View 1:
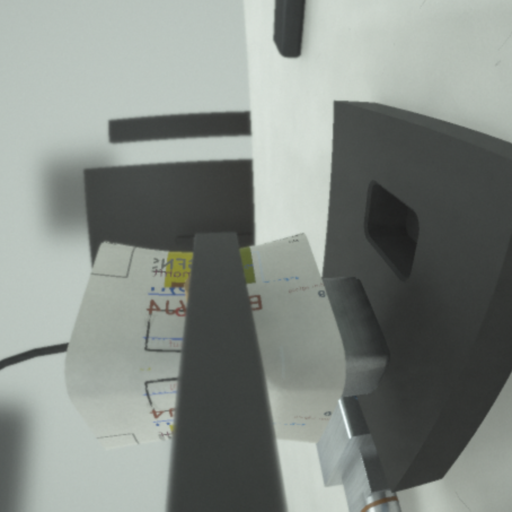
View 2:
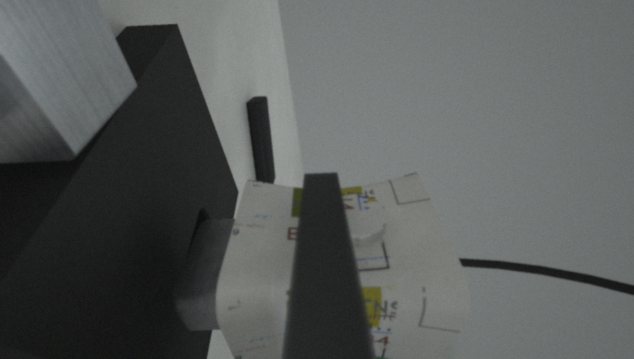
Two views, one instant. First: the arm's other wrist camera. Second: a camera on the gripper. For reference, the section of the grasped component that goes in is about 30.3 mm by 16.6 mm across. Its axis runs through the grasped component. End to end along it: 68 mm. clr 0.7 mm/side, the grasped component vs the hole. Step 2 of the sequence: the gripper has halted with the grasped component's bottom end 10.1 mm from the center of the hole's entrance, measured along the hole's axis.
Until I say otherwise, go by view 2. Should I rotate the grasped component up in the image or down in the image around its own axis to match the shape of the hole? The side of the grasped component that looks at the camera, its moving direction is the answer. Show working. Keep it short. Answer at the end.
Across its tip, its midline runs from (179, 317) to (208, 235)
Matched to the hole, that would run from (182, 321) to (206, 229)
So it's rolled about 12° up in the image
So: Down

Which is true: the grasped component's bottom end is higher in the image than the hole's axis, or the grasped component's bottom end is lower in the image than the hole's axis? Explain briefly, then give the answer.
Tip at (195, 271), hole at (200, 252)
Gap along the axis ≈ 10.1 mm
Pushed straight in, it lands at (162, 272)
Its miss has a component of 18.4 px down in the image
Scale that way ≈ 2.98 px/mm
Offset = 18.4 / 2.98 = 6.2 mm
So: Lower

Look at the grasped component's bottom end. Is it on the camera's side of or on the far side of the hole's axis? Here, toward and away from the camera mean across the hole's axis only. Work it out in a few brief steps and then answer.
View 2: tip at (195, 271), hole at (200, 252)
View 1: tip at (366, 332), hole at (387, 226)
Let g be the gap along the axis, d the offset away from view 2's camera, and s the offset downward in view 2
s ≈ 6.2 mm
In view 2 it looks -1.0 mm out along the axis: 0.93 g + 0.37 d - 0.01 s = -1.0
In view 1 it looks 27.5 mm across the axis (down is positive): -1.0 d - 0.05 s = 27.5
Solving: g = 10.1 mm, d = -27.8 mm
So: Camera's side
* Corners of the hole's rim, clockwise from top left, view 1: (369, 180), (419, 218), (406, 283), (363, 232)
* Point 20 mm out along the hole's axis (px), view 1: (322, 229)
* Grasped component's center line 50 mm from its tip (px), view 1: (175, 345)
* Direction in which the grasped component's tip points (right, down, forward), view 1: [1.00, -0.04, -0.01]
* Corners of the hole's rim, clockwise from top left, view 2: (201, 205), (214, 229), (198, 301), (180, 282)
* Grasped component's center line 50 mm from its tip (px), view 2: (362, 264)
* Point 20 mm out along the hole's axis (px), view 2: (250, 250)
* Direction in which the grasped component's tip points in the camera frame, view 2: [-1.00, 0.04, 0.01]
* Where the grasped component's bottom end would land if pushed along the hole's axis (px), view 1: (399, 328)
